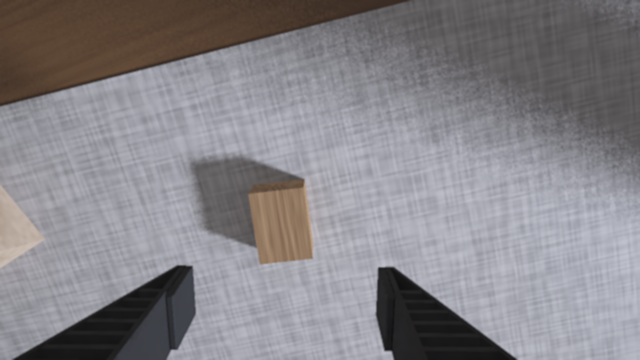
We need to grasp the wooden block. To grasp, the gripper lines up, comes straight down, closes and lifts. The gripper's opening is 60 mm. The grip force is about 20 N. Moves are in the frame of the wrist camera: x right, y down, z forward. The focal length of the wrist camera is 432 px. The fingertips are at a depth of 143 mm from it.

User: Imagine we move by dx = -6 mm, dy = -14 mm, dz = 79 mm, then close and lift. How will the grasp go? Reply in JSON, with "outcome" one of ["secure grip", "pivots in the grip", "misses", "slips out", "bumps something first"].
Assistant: {"outcome": "secure grip"}

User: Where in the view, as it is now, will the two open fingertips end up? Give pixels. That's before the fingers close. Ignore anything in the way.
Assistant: (228, 223) and (345, 224)

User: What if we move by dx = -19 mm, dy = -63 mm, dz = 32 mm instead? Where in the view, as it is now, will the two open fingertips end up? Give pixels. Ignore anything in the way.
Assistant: (170, 114) and (318, 116)

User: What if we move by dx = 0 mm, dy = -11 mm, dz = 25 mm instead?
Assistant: (213, 246) and (368, 247)

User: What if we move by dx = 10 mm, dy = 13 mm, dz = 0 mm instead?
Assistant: (226, 328) and (407, 329)

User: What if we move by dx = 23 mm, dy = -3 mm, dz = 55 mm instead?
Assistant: (279, 252) and (411, 253)

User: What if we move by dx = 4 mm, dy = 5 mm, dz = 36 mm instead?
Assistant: (230, 280) and (375, 281)

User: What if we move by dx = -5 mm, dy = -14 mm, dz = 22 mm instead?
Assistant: (199, 237) and (356, 238)
